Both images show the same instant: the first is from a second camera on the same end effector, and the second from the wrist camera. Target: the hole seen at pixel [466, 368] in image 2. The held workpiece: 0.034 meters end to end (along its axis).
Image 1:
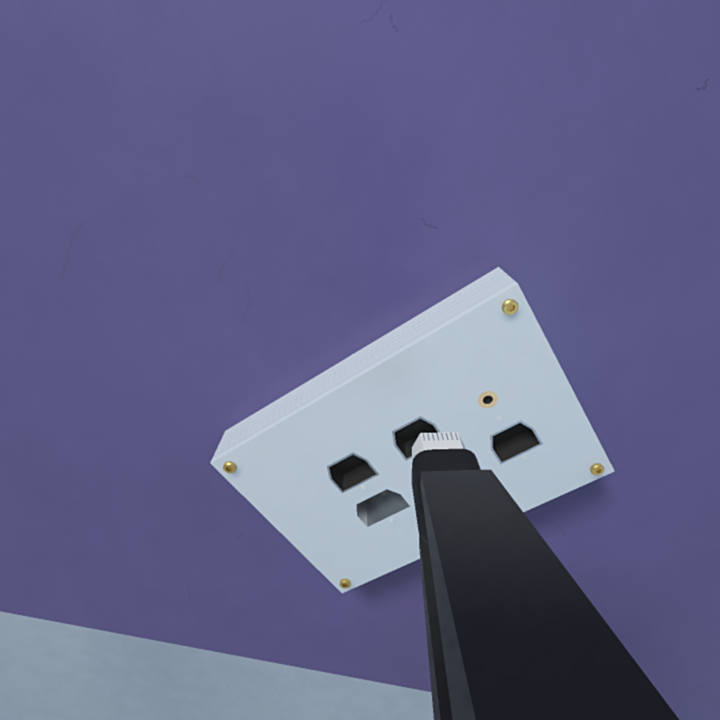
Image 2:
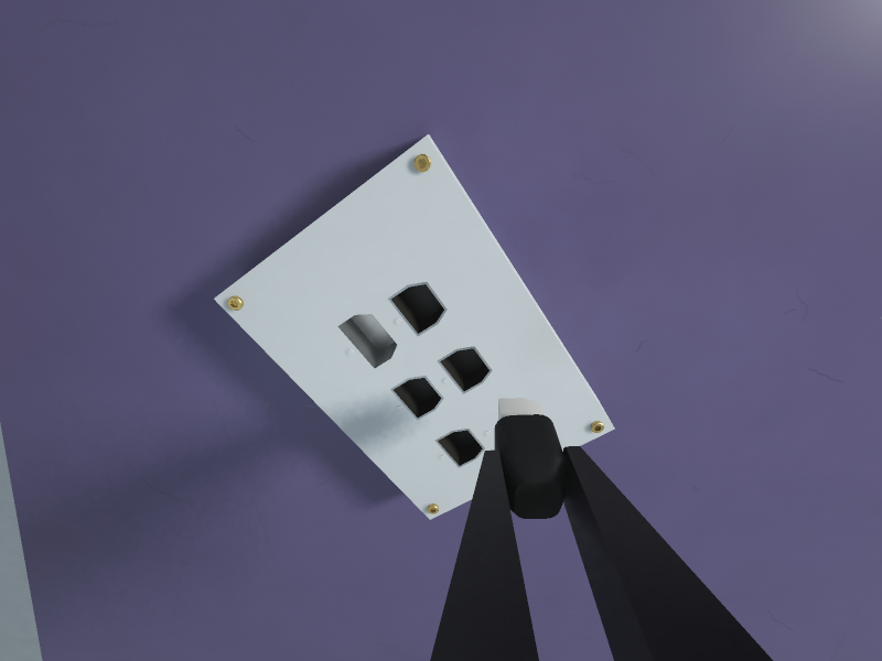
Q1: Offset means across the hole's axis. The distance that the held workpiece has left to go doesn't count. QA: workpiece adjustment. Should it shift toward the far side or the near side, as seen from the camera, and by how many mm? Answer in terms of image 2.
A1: Near side, 5 mm

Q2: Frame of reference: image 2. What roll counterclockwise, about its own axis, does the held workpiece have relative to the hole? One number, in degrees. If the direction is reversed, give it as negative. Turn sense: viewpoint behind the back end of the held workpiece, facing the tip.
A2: -31

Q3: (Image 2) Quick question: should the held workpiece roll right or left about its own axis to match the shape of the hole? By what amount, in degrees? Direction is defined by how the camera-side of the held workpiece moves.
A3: 31° left
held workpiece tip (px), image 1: (438, 449)
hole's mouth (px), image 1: (416, 437)
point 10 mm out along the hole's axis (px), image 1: (419, 454)
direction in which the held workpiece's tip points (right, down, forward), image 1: [0.00, -0.45, 0.89]
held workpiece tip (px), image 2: (518, 418)
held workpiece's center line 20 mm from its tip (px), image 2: (528, 462)
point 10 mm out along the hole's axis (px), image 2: (468, 382)
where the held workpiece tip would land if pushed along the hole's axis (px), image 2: (507, 373)
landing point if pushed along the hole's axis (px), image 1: (425, 402)
